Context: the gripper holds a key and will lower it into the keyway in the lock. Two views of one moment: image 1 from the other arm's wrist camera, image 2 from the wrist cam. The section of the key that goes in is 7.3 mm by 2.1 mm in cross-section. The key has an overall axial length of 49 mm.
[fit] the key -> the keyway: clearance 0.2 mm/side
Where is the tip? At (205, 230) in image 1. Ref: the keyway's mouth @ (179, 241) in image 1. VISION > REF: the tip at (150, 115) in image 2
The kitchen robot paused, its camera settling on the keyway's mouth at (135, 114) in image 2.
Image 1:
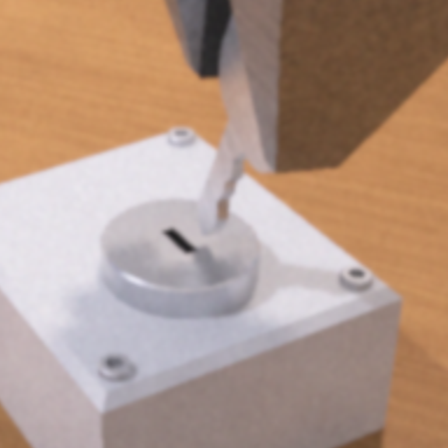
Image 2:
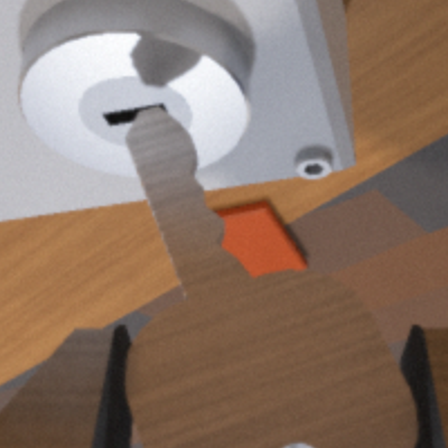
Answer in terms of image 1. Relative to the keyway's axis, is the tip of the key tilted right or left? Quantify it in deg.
left, 12°
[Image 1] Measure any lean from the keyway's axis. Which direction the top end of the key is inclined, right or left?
It is inclined to the right.
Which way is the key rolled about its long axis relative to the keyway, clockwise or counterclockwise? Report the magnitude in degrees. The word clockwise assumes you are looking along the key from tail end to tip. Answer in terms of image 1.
clockwise, 13°
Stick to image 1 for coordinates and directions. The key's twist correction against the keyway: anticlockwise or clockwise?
The twist correction is anticlockwise.
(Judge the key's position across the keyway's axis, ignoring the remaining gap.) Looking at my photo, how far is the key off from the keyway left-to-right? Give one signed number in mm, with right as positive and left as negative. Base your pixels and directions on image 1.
+4.3 mm
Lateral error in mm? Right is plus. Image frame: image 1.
4.3 mm
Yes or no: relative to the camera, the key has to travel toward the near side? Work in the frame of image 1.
No
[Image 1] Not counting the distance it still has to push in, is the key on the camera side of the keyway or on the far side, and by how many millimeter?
On the camera side, 0.8 mm.
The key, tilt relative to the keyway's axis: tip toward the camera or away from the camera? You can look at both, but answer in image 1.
away
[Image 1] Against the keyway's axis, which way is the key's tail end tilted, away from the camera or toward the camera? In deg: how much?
toward, 17°
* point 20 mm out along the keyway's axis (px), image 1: (182, 140)
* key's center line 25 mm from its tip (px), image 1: (244, 133)
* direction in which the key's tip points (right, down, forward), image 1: [-0.09, 0.65, 0.76]
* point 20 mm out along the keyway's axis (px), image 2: (126, 264)
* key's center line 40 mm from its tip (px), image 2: (279, 426)
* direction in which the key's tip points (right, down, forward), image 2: [-0.36, -0.81, 0.46]
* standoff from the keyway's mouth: 3.1 mm
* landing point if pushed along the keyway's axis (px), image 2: (151, 93)
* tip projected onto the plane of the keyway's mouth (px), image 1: (205, 245)
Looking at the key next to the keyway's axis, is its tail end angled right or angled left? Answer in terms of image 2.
right
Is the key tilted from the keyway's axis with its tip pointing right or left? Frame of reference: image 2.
left
